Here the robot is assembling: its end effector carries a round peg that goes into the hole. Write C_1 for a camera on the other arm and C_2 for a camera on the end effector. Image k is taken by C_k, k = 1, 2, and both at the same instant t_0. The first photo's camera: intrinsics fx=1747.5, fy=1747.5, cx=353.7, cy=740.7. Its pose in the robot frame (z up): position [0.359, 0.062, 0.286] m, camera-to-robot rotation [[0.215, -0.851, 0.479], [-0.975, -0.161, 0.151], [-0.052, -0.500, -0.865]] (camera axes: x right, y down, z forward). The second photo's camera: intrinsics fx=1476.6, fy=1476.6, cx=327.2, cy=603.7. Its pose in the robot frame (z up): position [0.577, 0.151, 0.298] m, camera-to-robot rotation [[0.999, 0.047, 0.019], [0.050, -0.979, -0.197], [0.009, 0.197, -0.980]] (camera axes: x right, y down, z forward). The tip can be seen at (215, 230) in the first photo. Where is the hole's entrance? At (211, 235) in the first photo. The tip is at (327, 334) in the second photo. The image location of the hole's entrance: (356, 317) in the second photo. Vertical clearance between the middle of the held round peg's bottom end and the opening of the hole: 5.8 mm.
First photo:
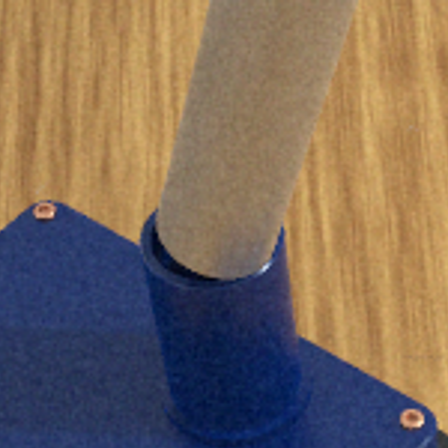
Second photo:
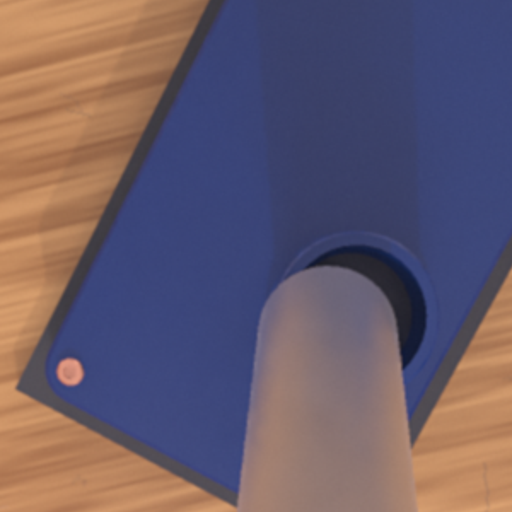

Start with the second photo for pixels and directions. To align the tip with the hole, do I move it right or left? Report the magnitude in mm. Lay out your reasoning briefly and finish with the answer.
Tip at (327, 334), hole at (356, 317)
Gap along the axis ≈ 5.8 mm
Pushed straight in, it lands at (327, 333)
Its miss has a component of 29.2 px left
Scale that way ≈ 6.27 px/mm
Offset = 29.2 / 6.27 = 4.7 mm
=> Right, 4.7 mm

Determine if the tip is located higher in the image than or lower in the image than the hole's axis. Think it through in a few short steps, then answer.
Tip at (327, 334), hole at (356, 317)
Gap along the axis ≈ 5.8 mm
Pushed straight in, it lands at (327, 333)
Its miss has a component of 16.0 px down in the image
Scale that way ≈ 6.39 px/mm
Offset = 16.0 / 6.39 = 2.5 mm
=> Lower

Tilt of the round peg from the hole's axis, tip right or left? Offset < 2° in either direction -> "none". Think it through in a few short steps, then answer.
Tip at (327, 334)
50 mm back along its center line: (327, 470)
If it were straight, that would be at (331, 341)
The difference has a component of 3.6 px left
At about 8.04 px/mm, that's 3.6 / 8.04 = 0.4 mm
Its rear end leans asin(0.4 / 50) = 0° that way
=> none

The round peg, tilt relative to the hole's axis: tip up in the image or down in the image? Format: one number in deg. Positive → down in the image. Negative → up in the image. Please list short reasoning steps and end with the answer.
Tip at (327, 334)
50 mm back along its center line: (327, 470)
If it were straight, that would be at (331, 341)
The difference has a component of 130.9 px down in the image
At about 8.09 px/mm, that's 130.9 / 8.09 = 16.2 mm
Its rear end leans asin(16.2 / 50) = 19° that way, so its tip points up in the image
=> -19
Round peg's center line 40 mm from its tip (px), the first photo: (266, 58)
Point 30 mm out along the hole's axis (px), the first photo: (189, 100)
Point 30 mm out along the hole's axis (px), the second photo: (362, 318)
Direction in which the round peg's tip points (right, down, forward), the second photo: [0.00, -0.50, 0.86]
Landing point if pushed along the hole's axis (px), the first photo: (219, 254)
